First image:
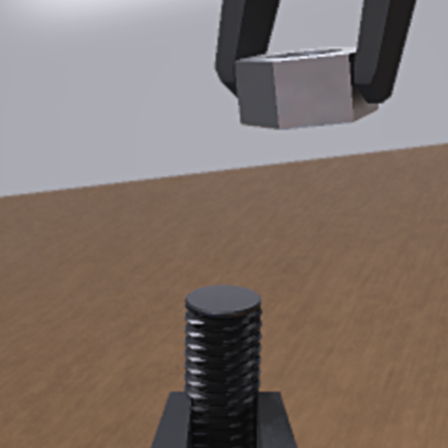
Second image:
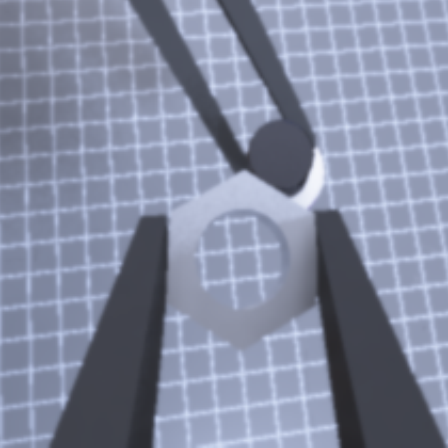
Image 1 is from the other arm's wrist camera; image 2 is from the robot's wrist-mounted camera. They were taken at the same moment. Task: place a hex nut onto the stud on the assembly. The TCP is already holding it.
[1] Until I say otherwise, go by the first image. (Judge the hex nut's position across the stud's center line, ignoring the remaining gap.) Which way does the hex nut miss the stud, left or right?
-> right

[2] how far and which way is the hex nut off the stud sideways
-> 12.7 mm right

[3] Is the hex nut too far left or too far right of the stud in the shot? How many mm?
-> Right, 12.7 mm

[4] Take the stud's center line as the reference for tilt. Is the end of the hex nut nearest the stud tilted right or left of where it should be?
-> right

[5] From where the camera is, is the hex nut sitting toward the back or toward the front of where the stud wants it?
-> back

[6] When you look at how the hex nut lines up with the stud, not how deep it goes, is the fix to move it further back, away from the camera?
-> No
